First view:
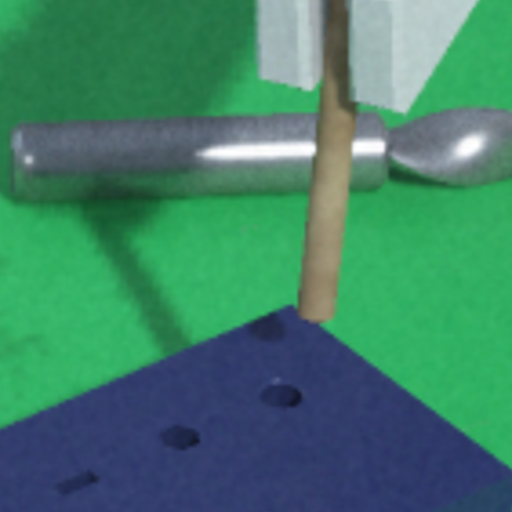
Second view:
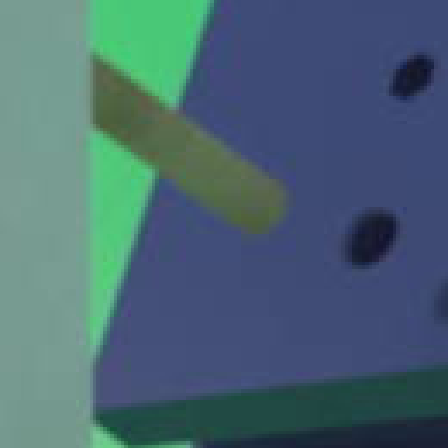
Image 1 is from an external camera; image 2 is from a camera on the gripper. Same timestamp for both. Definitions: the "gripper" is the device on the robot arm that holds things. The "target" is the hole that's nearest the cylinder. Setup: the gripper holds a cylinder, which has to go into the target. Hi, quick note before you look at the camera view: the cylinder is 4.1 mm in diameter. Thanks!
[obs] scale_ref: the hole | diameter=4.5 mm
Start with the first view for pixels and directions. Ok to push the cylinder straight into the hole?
No. Tilt the cylinder's rear end 3 degrees to the left and 7 degrees toward the viewer, pivoting on its tip. Shift the cylinder 3 mm to the left and 2 mm toward the viewer. Then push it straight in.
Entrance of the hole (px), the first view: (280, 393)
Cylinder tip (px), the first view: (315, 314)
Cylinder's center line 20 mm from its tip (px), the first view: (333, 146)
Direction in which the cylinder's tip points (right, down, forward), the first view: [-0.05, 0.92, 0.39]
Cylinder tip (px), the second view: (264, 210)
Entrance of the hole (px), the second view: (369, 236)
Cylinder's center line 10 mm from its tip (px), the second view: (173, 146)
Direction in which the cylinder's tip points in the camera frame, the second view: [0.63, 0.51, 0.58]
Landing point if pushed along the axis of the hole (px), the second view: (348, 280)
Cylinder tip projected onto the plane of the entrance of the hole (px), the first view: (311, 386)
